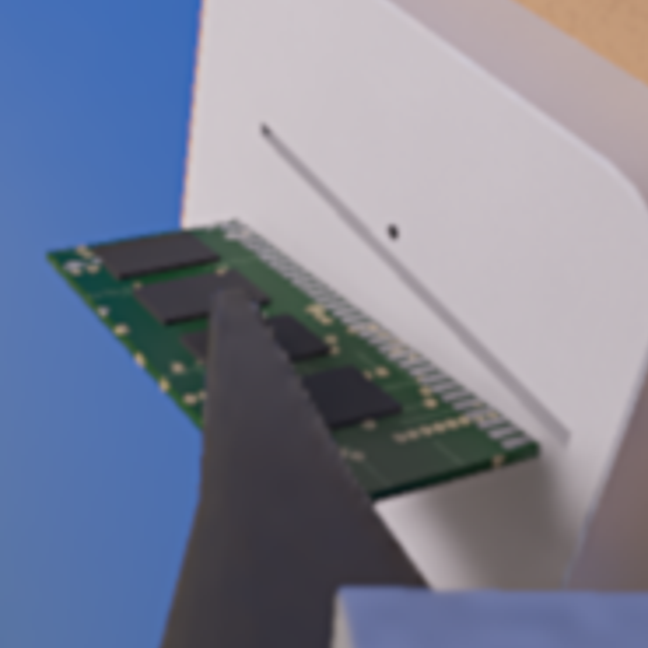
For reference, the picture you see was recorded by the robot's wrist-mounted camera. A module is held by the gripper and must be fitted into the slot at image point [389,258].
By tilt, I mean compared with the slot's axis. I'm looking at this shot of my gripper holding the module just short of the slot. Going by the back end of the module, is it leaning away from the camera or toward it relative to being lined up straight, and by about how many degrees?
Toward the camera, 2°

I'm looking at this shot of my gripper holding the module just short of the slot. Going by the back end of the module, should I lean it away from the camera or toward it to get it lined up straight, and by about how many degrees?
Away from the camera, 2°

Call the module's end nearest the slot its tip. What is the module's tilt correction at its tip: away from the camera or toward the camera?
The tip needs 2° toward the camera.

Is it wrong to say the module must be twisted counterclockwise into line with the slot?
Yes

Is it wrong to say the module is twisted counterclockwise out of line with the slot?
No

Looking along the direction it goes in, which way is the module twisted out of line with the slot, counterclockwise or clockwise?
It's twisted 12° counterclockwise out of line.

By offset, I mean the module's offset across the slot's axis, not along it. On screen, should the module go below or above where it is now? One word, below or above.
above

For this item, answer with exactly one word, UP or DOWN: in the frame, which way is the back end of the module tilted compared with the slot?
UP

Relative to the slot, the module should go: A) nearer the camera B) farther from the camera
A

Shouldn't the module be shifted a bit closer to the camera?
Yes

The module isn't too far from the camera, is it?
Yes, it is.
